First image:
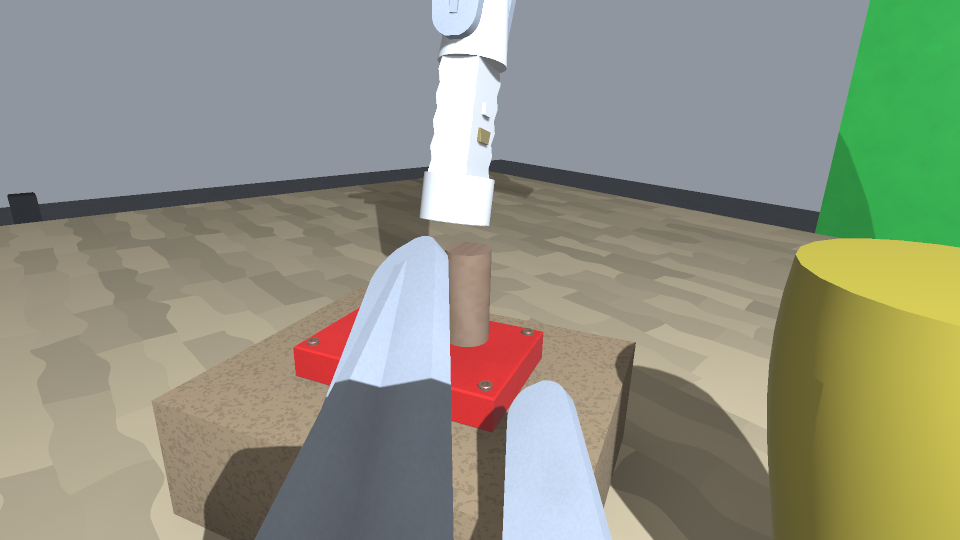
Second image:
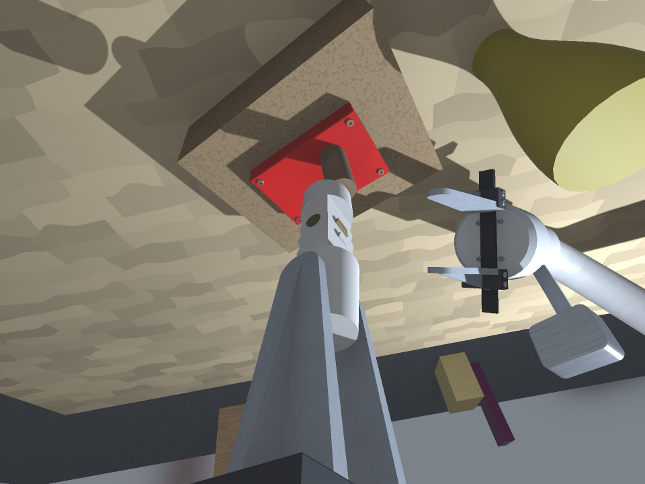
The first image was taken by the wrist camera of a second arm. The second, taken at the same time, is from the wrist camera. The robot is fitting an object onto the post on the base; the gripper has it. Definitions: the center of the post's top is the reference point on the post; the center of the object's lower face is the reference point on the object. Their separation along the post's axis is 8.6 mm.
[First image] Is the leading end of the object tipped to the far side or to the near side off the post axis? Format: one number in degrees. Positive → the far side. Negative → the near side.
-12
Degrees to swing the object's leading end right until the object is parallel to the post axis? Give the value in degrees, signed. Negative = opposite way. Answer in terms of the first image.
+6
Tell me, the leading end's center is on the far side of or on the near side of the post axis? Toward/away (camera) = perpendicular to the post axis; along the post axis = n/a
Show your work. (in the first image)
The first image: leading end at (454, 222), post at (468, 248)
The second image: leading end at (326, 201), post at (341, 190)
Let g be the gap along the axis, d the offset away from the first image's camera, and s the offset to the right in the first image
s ≈ -5.9 mm
In the first image it looks 10.7 mm out along the axis: 0.96 g + 0.29 d = 10.7
In the second image it looks 3.7 mm out along the axis: 0.63 g - 0.56 d - 0.53 s = 3.7
Solving: g = 8.5 mm, d = 8.6 mm
Answer: far side
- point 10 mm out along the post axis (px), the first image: (469, 224)
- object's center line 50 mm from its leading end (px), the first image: (468, 97)
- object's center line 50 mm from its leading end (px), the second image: (327, 252)
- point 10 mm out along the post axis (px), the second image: (344, 201)
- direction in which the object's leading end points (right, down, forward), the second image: [0.01, -0.58, 0.81]
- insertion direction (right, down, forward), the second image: [-0.13, -0.73, 0.68]
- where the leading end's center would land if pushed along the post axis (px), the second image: (325, 192)
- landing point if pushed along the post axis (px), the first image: (454, 242)
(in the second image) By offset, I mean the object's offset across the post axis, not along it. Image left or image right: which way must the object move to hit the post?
Image right
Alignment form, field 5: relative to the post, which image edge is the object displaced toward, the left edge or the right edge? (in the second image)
Left edge
